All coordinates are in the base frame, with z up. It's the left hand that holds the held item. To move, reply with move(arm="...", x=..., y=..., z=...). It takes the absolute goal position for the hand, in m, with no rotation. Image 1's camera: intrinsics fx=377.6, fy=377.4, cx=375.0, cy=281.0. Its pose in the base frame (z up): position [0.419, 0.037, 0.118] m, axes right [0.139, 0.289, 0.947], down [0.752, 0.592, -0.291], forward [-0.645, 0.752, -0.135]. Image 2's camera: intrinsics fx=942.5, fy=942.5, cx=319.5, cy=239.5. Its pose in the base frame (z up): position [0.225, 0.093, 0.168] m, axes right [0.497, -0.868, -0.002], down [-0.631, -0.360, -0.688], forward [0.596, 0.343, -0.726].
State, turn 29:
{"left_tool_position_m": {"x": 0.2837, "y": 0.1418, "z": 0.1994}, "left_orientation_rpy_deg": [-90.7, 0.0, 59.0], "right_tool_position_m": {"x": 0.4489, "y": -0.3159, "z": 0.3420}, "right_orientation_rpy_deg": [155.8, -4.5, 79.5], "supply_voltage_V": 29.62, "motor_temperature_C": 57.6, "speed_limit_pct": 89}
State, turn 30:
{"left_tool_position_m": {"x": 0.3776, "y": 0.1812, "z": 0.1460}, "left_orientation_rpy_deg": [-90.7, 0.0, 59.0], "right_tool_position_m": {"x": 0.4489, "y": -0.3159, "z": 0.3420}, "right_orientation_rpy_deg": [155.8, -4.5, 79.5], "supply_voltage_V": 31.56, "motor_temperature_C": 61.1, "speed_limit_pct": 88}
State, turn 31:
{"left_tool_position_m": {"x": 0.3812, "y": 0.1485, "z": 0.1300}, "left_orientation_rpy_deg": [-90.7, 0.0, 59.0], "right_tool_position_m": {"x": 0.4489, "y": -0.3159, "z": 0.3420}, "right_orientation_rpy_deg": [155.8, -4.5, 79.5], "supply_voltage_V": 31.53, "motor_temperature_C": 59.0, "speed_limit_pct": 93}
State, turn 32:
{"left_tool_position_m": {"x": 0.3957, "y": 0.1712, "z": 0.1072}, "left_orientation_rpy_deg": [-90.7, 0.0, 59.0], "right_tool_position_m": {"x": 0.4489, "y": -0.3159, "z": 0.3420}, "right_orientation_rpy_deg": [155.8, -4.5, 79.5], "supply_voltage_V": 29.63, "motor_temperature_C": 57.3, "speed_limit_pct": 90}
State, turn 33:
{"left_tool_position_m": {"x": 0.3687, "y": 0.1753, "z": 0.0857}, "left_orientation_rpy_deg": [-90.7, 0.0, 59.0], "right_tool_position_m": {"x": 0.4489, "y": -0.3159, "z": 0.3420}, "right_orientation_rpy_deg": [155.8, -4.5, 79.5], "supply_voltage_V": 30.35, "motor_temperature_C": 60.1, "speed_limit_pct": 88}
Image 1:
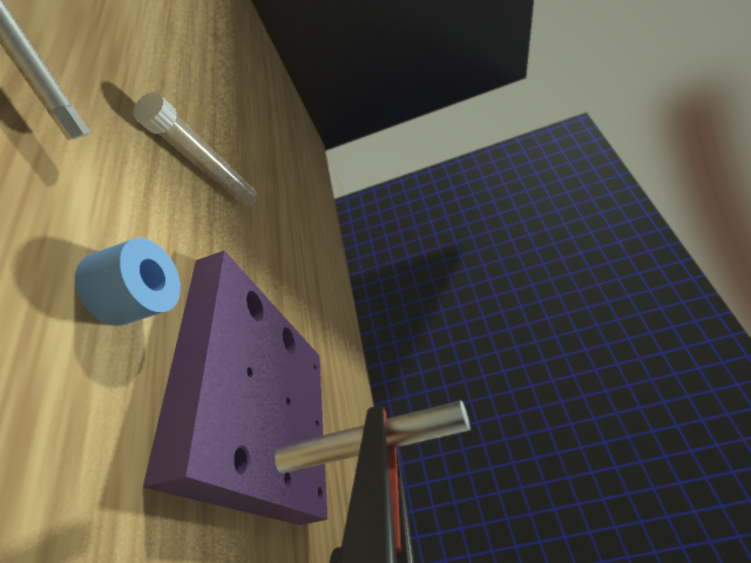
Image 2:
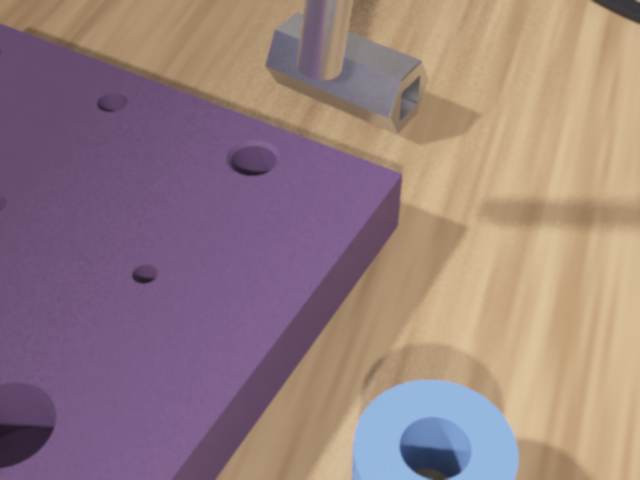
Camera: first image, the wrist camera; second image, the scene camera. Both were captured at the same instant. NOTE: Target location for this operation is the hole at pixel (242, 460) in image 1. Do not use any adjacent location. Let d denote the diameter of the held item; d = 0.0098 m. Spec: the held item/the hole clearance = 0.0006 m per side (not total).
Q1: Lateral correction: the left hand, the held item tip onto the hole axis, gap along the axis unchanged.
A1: move(arm="left", x=0.3605, y=0.1889, z=0.0857)

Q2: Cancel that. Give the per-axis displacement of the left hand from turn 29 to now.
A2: {"x": 0.0850, "y": 0.0335, "z": -0.1137}

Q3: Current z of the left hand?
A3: 0.0857 m
